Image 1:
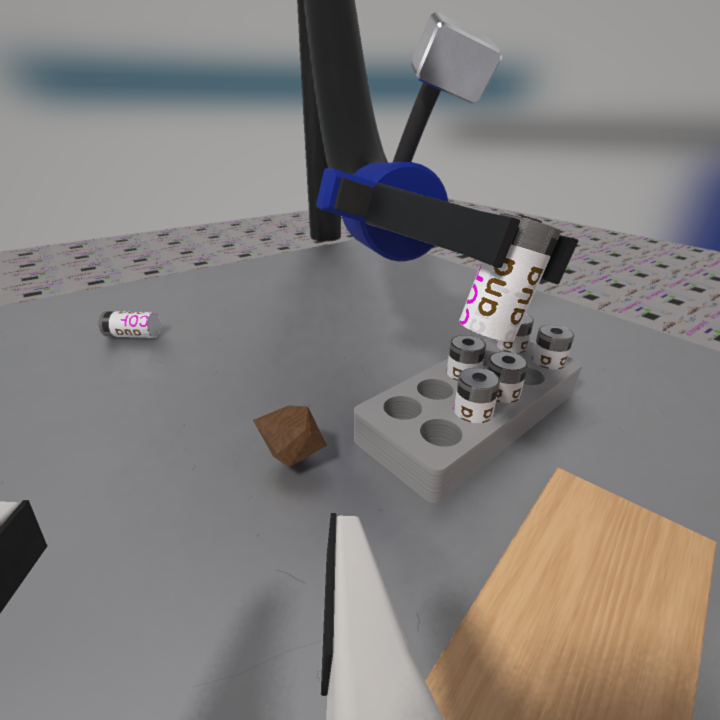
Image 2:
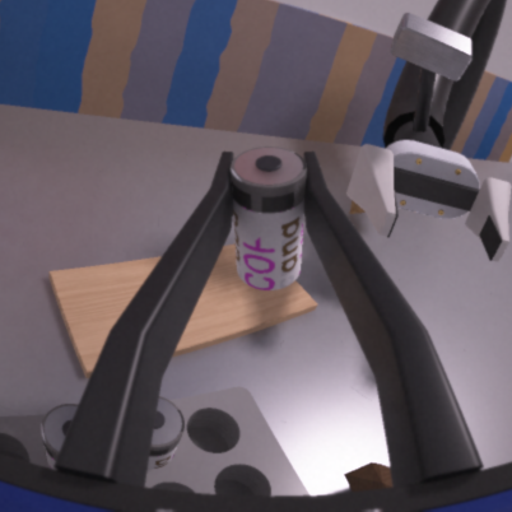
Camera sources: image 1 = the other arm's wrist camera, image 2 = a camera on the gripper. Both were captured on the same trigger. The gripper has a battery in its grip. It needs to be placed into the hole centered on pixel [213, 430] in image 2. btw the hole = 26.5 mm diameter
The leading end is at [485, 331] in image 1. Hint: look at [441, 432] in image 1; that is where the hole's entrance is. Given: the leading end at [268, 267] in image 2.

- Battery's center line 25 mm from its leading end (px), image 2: [268, 221]
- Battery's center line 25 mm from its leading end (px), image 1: [507, 278]
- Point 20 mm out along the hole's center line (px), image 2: [223, 411]
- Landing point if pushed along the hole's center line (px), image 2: [218, 380]
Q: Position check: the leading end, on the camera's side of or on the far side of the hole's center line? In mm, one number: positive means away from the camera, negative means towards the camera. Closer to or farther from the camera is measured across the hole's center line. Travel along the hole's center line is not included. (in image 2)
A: 30
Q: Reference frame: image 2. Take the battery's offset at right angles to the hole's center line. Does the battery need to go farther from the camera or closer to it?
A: Closer to the camera, by 30 mm.
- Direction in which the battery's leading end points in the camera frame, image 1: [-0.28, 0.90, 0.34]
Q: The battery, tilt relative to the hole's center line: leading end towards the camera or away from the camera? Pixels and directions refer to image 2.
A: Away
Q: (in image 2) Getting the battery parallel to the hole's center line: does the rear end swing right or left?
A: Right
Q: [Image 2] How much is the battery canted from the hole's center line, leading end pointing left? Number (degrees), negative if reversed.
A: -15.2
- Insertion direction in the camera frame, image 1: [-0.01, 0.86, 0.51]
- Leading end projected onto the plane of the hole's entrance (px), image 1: [461, 467]
